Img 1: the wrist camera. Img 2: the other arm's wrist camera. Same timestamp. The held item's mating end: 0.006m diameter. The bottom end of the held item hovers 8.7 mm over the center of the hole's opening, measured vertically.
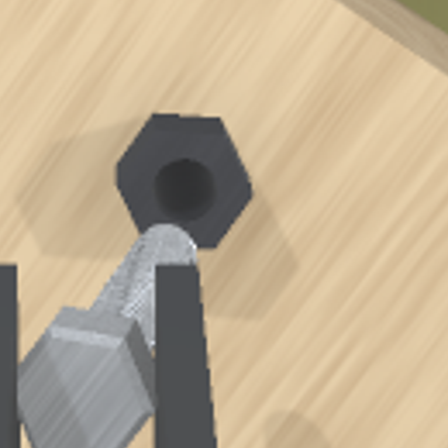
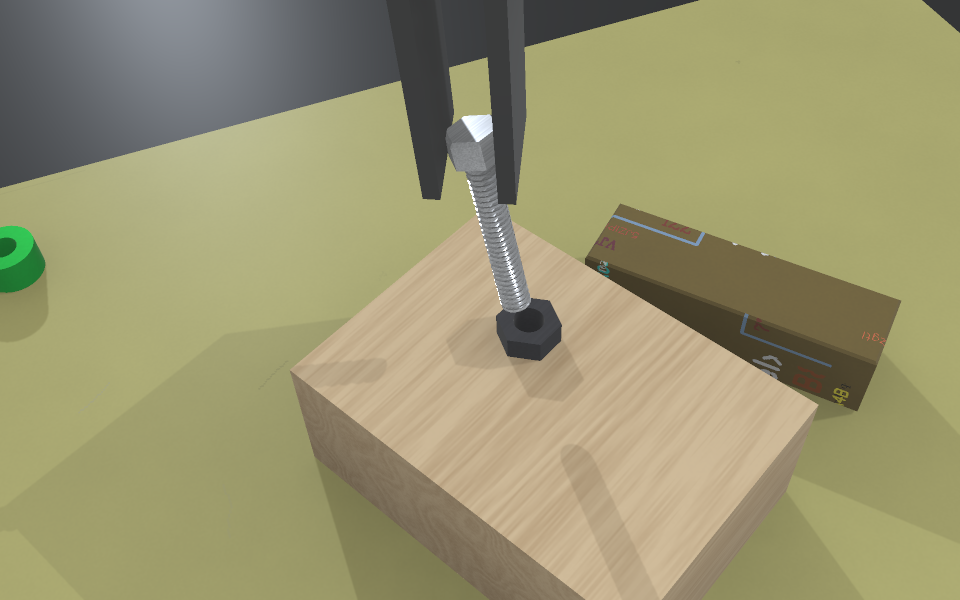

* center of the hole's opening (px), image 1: (184, 190)
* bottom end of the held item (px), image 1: (166, 254)
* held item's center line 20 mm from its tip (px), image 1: (128, 316)
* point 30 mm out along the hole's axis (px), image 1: (205, 322)
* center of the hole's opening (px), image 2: (528, 320)
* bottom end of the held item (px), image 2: (516, 303)
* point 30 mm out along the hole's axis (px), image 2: (529, 215)
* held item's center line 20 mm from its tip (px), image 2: (495, 222)
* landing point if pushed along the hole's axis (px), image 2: (516, 330)
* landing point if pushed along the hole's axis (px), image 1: (162, 219)
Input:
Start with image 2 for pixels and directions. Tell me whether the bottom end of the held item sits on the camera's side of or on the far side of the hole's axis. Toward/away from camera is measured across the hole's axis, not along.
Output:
camera's side
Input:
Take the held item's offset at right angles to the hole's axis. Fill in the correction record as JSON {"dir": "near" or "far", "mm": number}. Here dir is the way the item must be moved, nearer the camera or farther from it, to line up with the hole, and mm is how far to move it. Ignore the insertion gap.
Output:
{"dir": "far", "mm": 3}
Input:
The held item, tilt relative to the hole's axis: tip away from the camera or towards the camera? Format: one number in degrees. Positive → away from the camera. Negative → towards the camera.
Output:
-9
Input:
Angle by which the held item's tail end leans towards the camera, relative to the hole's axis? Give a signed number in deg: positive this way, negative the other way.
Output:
-9
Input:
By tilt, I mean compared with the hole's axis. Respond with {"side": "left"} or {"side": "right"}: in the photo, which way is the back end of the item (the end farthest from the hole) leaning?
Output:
{"side": "left"}
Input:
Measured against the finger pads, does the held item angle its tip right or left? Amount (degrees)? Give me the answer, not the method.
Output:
11 degrees right
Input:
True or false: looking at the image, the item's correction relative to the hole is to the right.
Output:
True
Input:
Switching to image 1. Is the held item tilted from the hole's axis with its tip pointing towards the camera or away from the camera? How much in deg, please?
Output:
9 degrees away
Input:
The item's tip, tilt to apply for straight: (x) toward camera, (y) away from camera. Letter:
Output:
x
